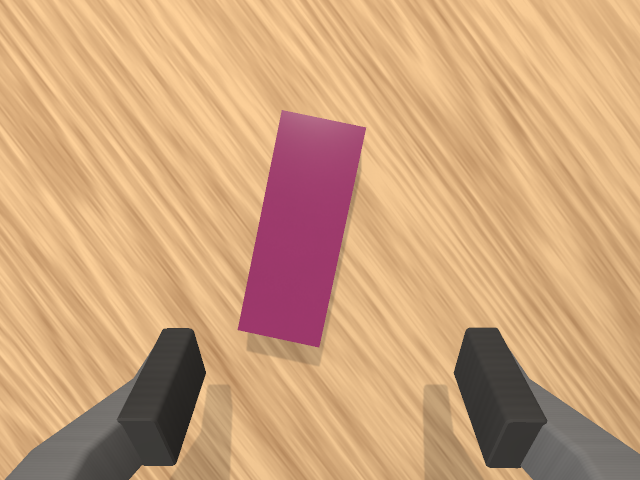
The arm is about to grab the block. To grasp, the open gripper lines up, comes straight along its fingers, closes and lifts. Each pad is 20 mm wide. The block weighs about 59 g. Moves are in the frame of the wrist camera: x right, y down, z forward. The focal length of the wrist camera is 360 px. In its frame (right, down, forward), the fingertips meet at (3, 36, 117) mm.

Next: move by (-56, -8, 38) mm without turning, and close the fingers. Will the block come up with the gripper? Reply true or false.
false
